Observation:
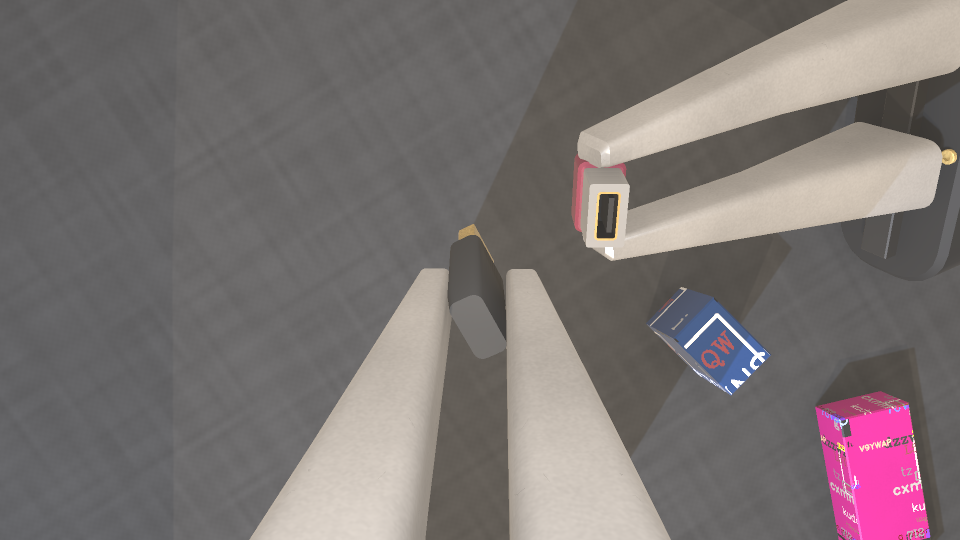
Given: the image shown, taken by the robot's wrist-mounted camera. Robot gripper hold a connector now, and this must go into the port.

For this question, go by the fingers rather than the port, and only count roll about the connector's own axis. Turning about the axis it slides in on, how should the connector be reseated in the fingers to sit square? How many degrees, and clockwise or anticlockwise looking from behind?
26 degrees clockwise

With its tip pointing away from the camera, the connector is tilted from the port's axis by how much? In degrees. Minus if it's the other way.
+1

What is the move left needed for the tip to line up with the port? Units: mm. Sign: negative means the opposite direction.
-34.8

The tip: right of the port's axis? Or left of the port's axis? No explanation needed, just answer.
Left

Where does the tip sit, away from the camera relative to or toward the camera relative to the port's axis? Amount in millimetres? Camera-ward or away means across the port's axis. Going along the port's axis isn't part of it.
Away, 1.3 mm

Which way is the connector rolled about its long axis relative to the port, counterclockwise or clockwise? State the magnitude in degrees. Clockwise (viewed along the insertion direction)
Counterclockwise, 26 deg

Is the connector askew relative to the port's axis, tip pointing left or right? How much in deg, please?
Left, 2 deg
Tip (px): (476, 245)
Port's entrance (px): (607, 216)
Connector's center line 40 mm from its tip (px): (478, 320)
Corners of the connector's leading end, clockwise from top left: (458, 230), (473, 223), (494, 261), (478, 268)
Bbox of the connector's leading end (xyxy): [458, 223, 494, 268]
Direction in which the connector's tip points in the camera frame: [-0.01, -0.42, 0.91]
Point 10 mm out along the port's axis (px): (613, 231)
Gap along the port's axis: 2.3 mm
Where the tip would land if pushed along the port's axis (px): (476, 242)
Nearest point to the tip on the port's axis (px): (608, 219)
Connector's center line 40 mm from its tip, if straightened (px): (472, 324)
